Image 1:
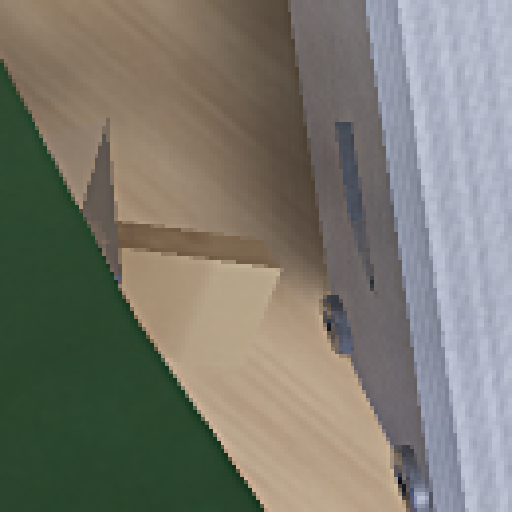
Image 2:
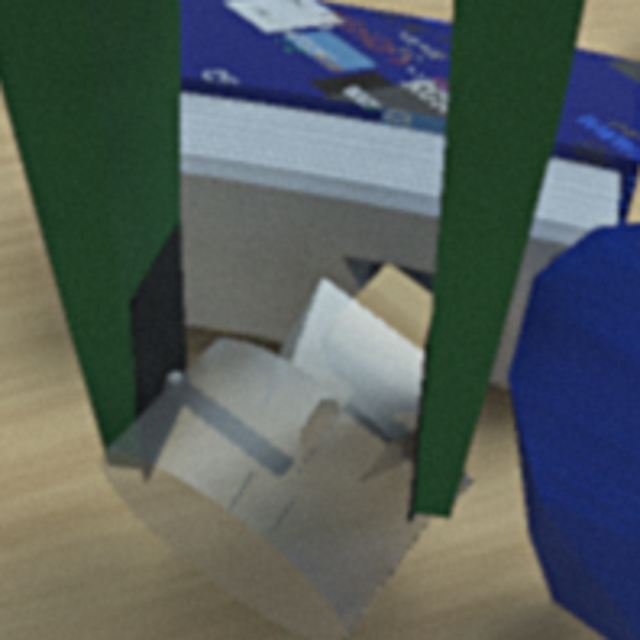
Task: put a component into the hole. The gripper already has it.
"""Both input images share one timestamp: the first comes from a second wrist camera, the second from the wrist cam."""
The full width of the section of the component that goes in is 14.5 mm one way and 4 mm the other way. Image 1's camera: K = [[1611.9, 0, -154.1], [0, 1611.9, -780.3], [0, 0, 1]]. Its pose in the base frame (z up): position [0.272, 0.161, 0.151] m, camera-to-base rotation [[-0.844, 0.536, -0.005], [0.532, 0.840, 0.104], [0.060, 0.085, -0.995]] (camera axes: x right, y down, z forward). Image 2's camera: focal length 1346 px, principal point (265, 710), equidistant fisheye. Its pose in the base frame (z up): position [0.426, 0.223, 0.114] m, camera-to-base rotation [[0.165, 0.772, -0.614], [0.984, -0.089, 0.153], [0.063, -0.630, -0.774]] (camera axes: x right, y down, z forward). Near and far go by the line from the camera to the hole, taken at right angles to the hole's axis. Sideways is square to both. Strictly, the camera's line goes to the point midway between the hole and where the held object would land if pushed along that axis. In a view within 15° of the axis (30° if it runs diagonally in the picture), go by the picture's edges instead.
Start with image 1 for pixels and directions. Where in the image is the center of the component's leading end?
(257, 296)

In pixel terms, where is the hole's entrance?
(352, 191)

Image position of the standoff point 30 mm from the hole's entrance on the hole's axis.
(22, 256)

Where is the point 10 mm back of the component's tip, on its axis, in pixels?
(143, 281)

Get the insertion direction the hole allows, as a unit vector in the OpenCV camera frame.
[0.99, -0.16, 0.05]

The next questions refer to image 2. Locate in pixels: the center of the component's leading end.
(428, 307)

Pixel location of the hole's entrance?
(401, 283)

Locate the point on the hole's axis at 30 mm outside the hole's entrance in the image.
(360, 412)

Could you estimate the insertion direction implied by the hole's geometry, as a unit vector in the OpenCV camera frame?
[0.23, -0.74, 0.62]

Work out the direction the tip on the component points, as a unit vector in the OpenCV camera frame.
[0.51, -0.69, 0.51]

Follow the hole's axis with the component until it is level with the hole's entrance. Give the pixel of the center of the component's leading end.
(439, 265)

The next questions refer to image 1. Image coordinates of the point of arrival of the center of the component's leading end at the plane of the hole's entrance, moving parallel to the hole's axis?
(376, 272)

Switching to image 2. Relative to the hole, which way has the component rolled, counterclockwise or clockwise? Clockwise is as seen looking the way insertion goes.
Clockwise

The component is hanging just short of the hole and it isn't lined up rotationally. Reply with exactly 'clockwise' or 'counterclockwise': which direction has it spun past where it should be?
clockwise

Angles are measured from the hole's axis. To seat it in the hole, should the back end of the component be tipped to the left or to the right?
right

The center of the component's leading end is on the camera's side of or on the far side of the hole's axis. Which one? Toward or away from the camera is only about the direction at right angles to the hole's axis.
Camera's side

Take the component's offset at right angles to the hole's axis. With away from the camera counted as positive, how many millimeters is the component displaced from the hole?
-4.4 mm

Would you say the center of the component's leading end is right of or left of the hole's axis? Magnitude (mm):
4.3 mm right

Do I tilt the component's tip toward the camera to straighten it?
No.

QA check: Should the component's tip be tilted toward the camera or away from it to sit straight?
The tip should be tilted 6° away from the camera.

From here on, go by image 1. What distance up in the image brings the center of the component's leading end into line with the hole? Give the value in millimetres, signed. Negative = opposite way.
6.2

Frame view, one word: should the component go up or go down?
up
